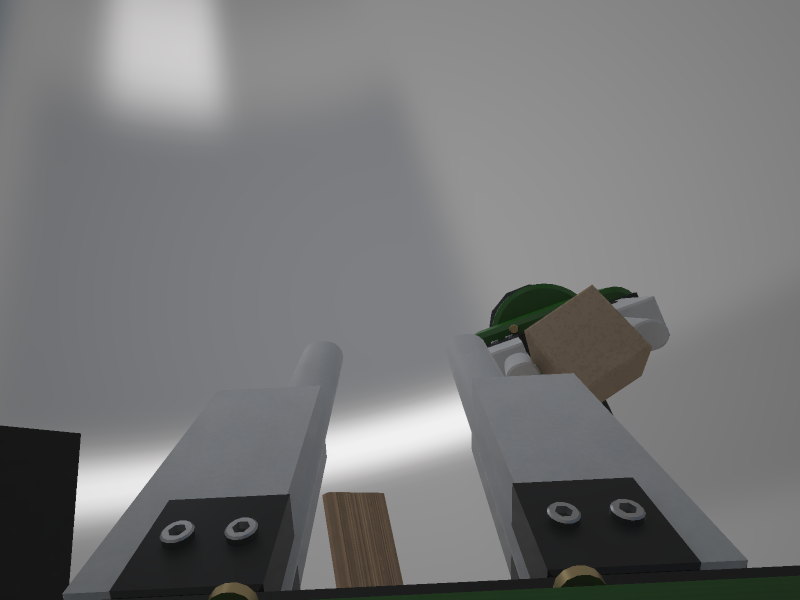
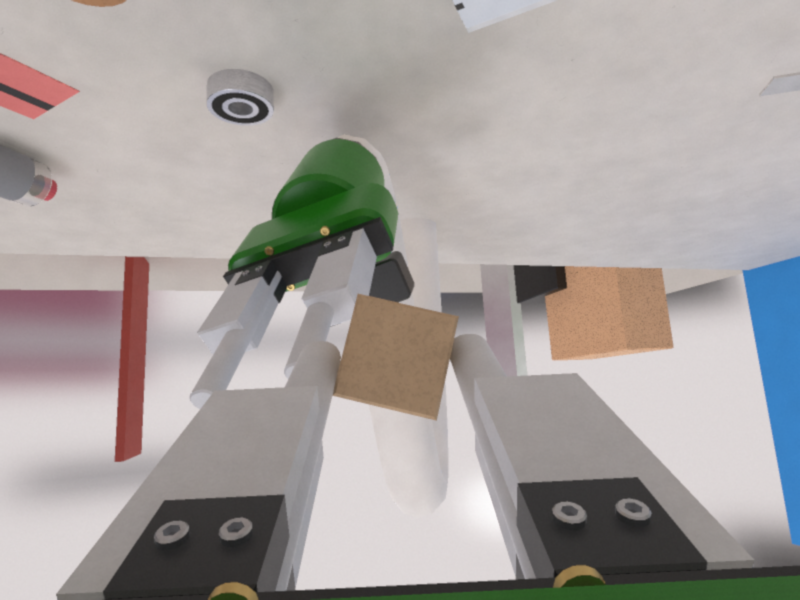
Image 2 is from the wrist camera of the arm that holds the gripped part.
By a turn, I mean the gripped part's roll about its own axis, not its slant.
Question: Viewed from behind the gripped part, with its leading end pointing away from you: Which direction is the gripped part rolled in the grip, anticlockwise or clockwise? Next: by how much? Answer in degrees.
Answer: Clockwise, 15.9°
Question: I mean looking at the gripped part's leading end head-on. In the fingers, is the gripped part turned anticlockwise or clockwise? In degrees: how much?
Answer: Anticlockwise, 15.9°
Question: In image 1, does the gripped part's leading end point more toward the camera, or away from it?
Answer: Toward
